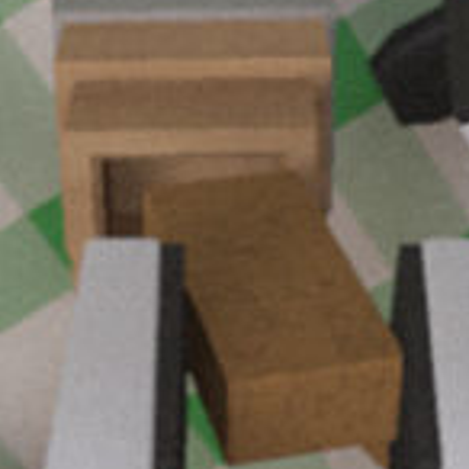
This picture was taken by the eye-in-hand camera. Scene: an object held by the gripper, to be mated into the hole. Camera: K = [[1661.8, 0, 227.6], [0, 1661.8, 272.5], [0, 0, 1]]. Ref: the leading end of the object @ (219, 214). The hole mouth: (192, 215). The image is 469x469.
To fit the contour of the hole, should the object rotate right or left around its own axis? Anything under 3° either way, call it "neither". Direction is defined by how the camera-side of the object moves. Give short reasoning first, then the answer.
Across its tip, its midline runs from (148, 223) to (288, 205)
Matched to the hole, that would run from (148, 224) to (288, 204)
So it's rolled about 1° right
Final answer: neither

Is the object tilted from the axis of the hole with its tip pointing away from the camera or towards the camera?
Towards

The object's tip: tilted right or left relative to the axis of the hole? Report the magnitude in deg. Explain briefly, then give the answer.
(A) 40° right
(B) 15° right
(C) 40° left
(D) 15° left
Tip at (219, 214)
30 mm back along its center line: (313, 407)
If it were straight, that would be at (217, 384)
The difference has a component of 97.8 px right
At about 12.77 px/mm, that's 97.8 / 12.77 = 7.7 mm
Its back end leans asin(7.7 / 30) = 15° that way, so its tip points left
Final answer: D

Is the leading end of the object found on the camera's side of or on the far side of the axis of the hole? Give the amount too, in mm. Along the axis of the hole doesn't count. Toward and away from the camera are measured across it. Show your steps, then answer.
Tip at (219, 214), hole at (192, 215)
Gap along the axis ≈ 5.6 mm
Pushed straight in, it lands at (219, 189)
Its miss has a component of 27.5 px towards the camera
Scale that way ≈ 9.31 px/mm
Offset = 27.5 / 9.31 = 3.0 mm
Final answer: Camera's side, 3.0 mm

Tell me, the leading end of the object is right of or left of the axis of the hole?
Right
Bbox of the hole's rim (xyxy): [100, 160, 281, 268]
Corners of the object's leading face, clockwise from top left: (147, 188), (289, 170), (287, 239), (149, 257)
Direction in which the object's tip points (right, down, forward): [-0.25, -0.54, 0.81]
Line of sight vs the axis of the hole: 26°
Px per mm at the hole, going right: 10.3
